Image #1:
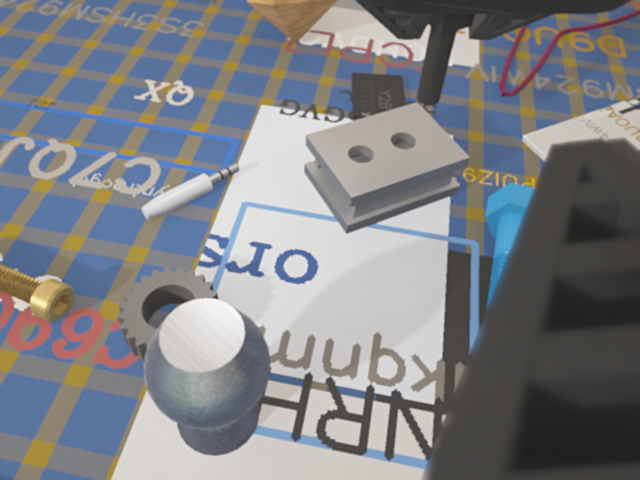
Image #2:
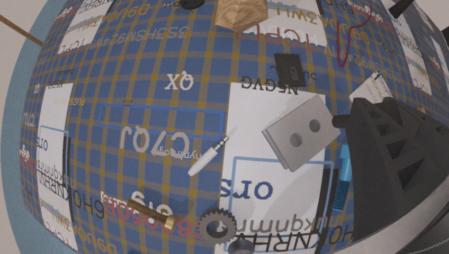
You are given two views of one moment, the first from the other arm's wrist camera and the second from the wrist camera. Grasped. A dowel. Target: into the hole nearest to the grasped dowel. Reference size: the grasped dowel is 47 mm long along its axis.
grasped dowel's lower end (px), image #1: (427,99)
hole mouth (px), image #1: (403,140)
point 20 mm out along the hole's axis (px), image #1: (413,96)
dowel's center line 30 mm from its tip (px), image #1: (444,27)
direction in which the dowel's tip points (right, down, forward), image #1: [0.00, 0.54, 0.84]
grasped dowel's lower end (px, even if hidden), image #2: (335,121)
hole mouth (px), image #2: (314,125)
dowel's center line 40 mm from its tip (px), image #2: (382,120)
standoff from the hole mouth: 19 mm
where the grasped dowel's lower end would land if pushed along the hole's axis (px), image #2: (320,125)
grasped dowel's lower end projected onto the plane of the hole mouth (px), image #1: (417,141)

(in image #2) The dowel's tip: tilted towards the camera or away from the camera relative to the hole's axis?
away

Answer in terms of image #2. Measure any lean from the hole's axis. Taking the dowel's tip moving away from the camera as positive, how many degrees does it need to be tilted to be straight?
-3°

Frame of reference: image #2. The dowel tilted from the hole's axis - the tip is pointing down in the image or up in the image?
up

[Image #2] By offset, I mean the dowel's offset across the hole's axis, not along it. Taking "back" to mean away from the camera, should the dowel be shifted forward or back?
forward

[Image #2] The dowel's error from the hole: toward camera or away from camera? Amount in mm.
Away from camera, 5 mm.

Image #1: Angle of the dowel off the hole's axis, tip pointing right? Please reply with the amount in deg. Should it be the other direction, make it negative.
1
